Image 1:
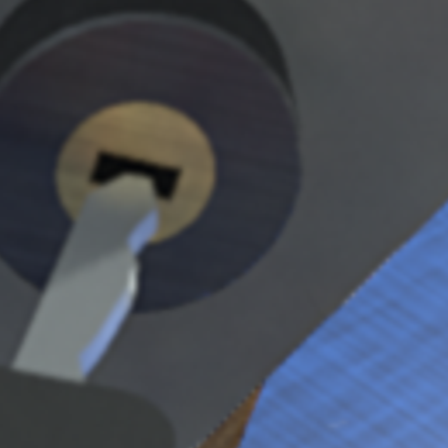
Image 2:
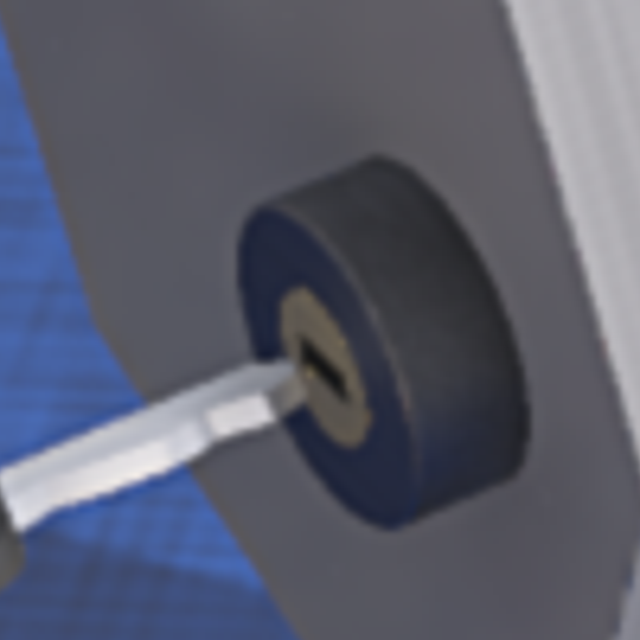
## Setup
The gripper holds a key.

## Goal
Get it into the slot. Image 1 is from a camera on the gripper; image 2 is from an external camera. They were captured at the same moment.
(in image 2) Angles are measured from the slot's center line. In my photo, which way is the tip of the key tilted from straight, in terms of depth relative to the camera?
Toward the camera
